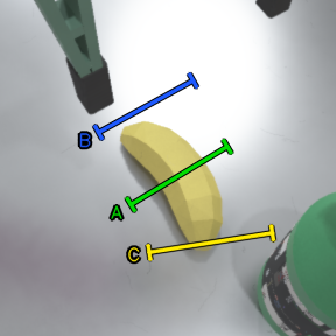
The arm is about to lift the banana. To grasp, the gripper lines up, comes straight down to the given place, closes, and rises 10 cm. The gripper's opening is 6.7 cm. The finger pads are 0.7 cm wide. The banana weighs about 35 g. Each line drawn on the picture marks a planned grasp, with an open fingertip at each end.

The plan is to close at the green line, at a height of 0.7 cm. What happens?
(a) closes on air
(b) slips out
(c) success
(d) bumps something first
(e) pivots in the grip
c
